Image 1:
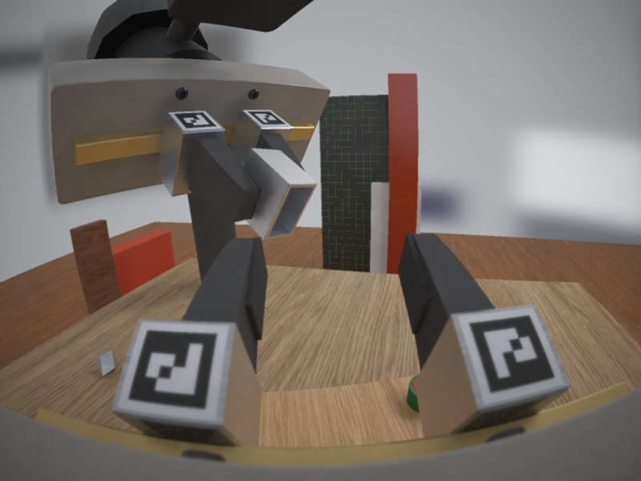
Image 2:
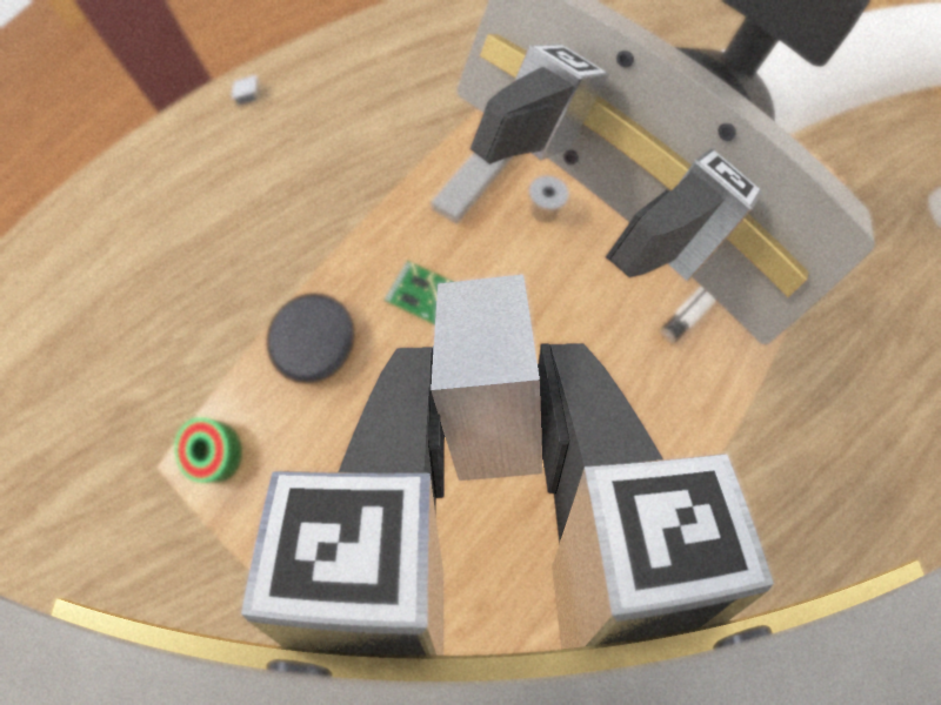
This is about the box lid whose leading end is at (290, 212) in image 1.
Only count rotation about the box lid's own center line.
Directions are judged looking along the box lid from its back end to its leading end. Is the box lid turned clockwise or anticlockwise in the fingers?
anticlockwise
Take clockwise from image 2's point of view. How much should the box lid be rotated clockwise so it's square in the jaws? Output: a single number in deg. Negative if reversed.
7
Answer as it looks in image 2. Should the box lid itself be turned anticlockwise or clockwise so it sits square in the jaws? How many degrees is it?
clockwise, 7 deg
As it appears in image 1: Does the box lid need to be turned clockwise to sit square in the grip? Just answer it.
no
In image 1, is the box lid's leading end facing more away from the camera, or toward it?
toward
